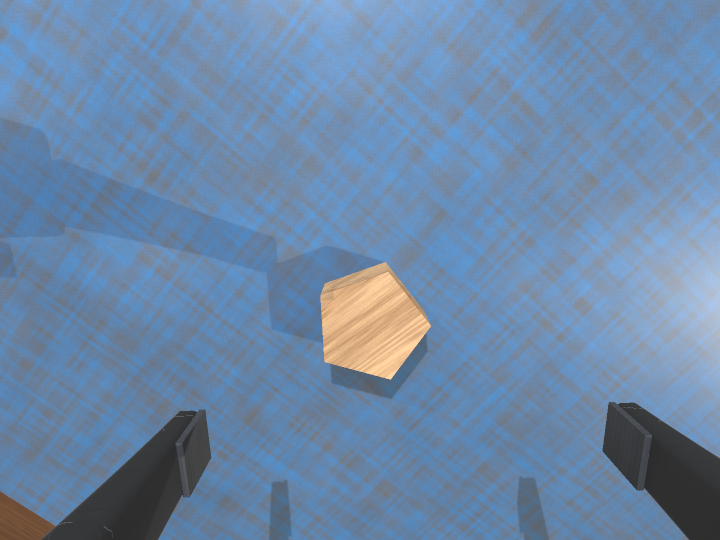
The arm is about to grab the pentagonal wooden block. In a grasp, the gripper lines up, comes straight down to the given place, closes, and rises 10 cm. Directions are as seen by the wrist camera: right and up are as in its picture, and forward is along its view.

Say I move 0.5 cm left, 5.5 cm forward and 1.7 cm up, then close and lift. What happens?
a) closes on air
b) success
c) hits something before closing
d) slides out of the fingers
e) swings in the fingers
a

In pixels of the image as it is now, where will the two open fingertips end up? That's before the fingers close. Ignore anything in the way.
[247, 336] and [509, 331]
